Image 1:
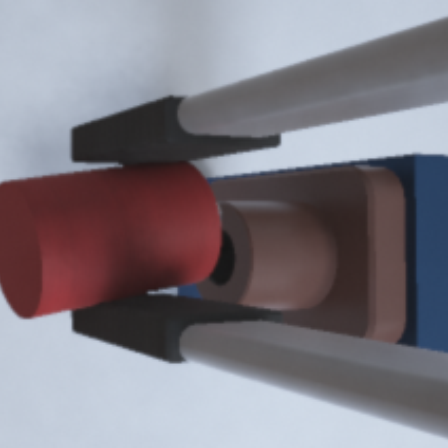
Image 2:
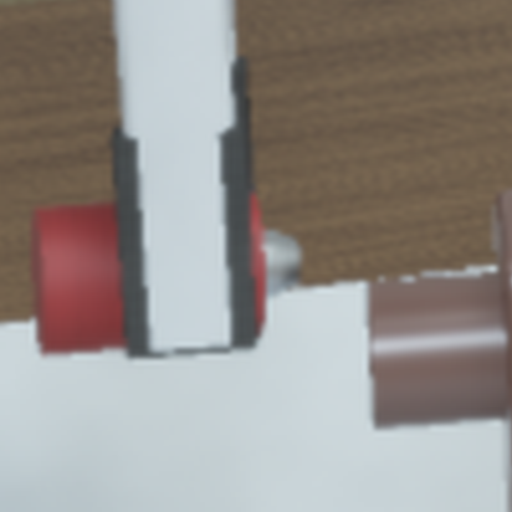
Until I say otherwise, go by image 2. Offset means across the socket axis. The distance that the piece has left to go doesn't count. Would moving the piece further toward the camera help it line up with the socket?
Yes
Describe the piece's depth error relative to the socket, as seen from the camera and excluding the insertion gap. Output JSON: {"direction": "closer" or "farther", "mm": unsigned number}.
{"direction": "farther", "mm": 2.5}
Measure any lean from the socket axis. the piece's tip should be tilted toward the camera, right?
yes
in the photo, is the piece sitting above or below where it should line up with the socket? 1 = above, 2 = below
1
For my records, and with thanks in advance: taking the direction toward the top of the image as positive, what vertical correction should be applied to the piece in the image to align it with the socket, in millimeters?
-13.5 mm
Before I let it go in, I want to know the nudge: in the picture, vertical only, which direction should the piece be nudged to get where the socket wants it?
Down
